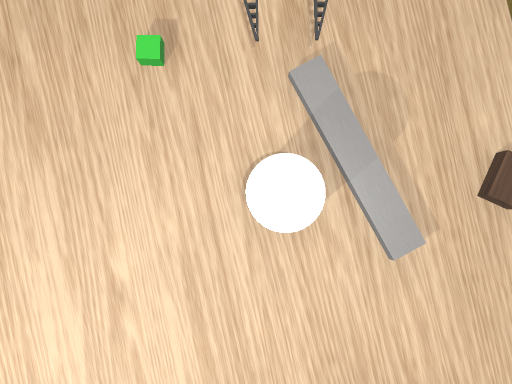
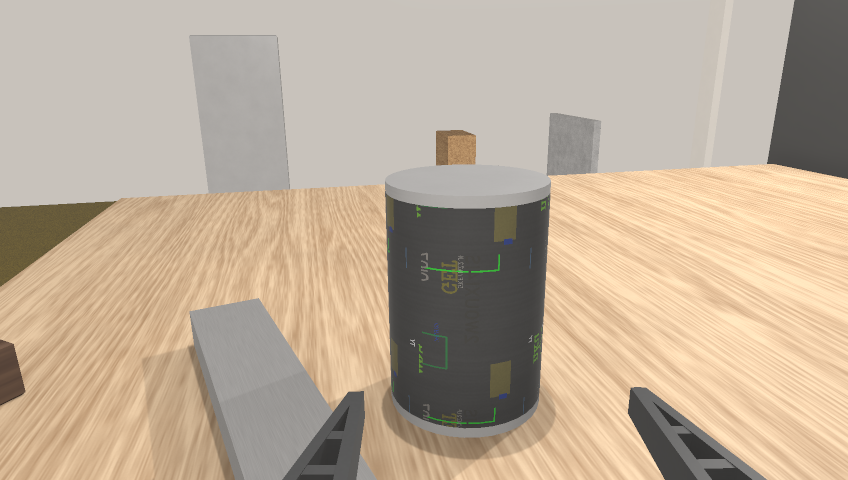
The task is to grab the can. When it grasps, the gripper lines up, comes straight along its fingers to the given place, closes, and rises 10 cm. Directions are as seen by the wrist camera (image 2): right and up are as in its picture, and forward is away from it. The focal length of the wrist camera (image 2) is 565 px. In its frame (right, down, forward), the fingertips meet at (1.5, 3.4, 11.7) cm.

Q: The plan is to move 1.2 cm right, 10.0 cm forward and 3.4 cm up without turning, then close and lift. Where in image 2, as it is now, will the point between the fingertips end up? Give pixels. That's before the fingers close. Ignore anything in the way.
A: (493, 239)

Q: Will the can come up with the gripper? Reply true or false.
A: false
